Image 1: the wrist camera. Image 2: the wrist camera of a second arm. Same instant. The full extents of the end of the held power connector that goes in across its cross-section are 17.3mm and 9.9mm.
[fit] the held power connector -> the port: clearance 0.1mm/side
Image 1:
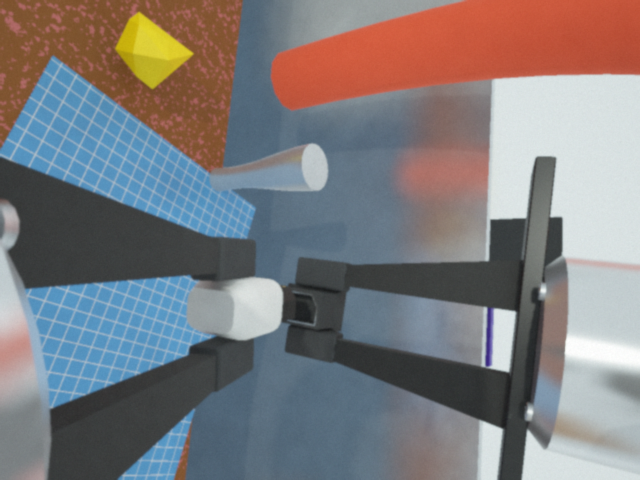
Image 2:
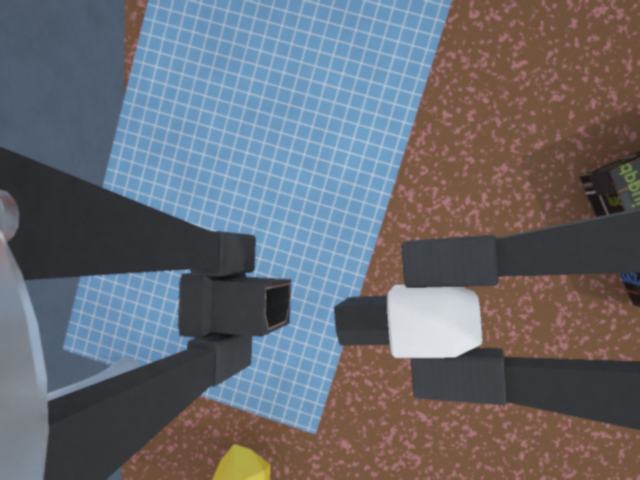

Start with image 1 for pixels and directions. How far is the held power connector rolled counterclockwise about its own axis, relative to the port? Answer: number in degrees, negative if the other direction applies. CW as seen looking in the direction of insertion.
2
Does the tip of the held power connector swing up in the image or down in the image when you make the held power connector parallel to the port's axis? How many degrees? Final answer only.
6 degrees down
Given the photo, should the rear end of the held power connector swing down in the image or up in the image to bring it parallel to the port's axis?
Up
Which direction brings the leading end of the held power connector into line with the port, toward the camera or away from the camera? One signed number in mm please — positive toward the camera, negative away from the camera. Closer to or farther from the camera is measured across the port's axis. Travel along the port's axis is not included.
-1
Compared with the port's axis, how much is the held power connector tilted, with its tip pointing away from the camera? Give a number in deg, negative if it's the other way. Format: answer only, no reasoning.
-1
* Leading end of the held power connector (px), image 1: (272, 299)
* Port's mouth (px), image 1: (294, 306)
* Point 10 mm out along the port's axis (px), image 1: (281, 306)
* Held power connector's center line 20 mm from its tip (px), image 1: (237, 305)
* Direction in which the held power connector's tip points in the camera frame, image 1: [0.40, 0.02, 0.91]
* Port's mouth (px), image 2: (277, 305)
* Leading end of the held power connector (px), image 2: (342, 320)
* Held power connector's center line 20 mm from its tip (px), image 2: (423, 318)
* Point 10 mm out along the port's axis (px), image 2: (313, 308)
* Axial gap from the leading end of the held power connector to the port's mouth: 18 mm
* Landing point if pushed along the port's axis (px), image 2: (277, 315)
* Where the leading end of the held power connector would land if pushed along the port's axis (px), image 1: (296, 299)
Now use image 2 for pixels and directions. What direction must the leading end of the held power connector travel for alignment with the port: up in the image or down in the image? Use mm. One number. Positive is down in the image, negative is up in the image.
-3
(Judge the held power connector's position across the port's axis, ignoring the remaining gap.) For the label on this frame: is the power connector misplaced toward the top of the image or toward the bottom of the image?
Bottom
